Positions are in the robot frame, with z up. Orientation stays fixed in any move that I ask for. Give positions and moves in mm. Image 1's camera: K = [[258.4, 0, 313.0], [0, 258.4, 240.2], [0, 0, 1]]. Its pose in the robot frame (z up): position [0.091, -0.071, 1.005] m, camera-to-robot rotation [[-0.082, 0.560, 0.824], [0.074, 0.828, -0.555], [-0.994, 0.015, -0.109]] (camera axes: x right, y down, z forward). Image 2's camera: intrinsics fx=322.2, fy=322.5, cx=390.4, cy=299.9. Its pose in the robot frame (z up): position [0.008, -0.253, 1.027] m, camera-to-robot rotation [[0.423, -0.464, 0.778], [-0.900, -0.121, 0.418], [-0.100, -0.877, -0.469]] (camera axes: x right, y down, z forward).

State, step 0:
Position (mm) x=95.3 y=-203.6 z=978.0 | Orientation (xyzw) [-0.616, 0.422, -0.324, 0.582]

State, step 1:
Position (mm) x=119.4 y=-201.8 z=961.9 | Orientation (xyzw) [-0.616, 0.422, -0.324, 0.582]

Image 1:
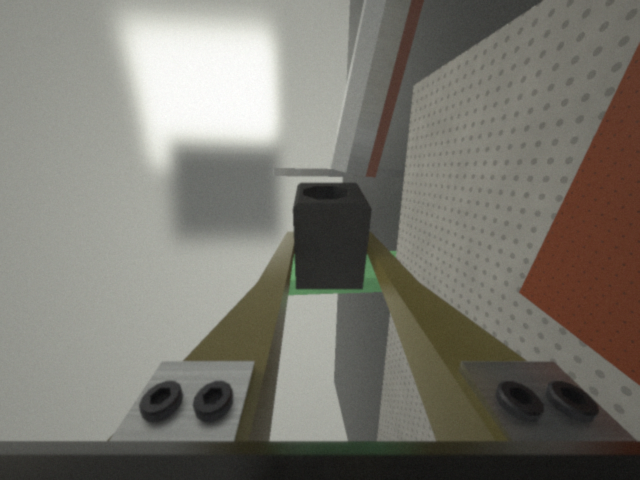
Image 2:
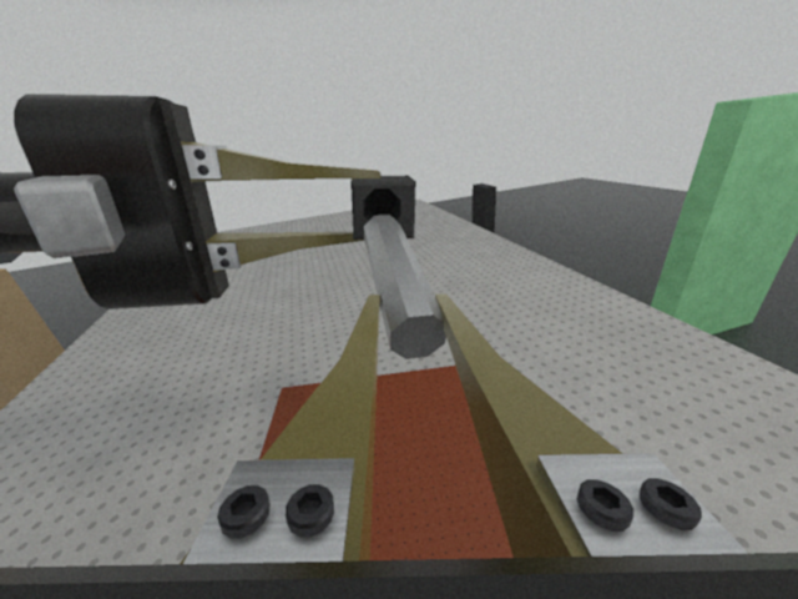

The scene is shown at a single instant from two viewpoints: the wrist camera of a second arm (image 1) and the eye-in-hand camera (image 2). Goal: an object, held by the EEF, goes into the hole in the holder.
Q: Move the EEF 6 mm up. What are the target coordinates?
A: x=119.4 y=-201.8 z=967.9
